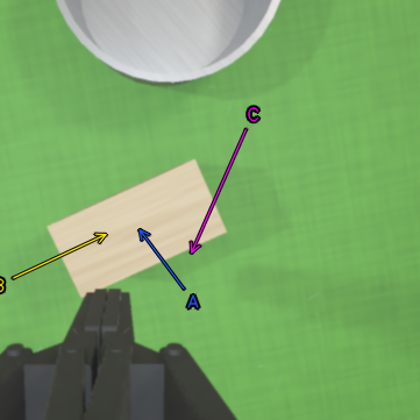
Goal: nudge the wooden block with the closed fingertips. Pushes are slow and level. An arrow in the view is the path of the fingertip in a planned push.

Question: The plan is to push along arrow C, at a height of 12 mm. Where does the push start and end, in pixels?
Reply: From (246, 129) to (191, 252)

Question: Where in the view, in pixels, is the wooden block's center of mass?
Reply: (137, 223)

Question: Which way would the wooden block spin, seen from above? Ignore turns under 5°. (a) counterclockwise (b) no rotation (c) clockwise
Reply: c
